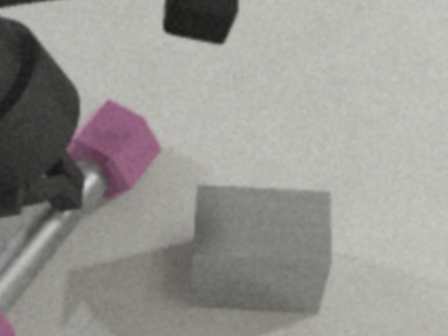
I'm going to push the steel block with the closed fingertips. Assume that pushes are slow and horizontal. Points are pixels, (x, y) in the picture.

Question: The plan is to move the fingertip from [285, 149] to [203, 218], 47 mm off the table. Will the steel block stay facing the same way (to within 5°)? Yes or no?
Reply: No
